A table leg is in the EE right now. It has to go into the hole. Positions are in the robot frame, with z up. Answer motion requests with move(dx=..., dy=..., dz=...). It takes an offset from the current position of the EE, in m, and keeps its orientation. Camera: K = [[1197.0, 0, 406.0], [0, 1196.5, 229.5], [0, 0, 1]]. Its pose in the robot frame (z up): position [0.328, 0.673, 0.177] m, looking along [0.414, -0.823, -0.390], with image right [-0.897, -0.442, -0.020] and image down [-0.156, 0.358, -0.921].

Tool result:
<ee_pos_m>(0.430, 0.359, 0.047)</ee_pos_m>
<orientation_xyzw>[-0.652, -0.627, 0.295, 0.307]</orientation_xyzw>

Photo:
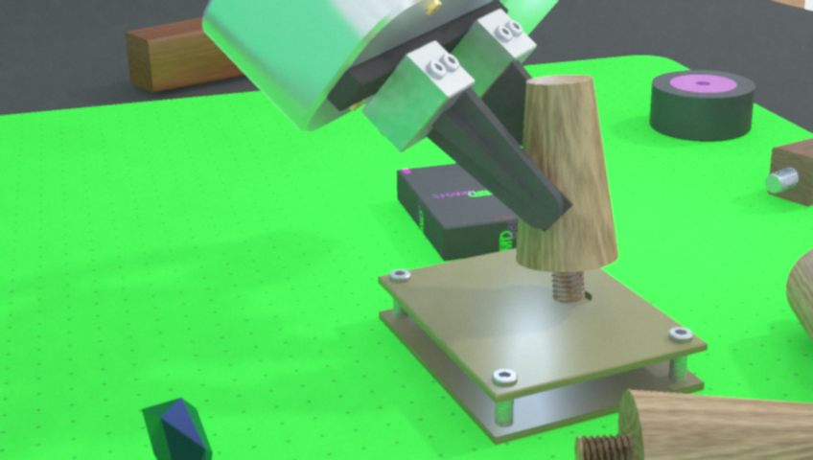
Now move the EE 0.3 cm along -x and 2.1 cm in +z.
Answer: move(dx=-0.003, dy=0.000, dz=0.021)
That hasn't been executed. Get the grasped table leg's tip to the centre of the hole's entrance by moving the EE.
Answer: move(dx=0.000, dy=-0.004, dz=-0.001)
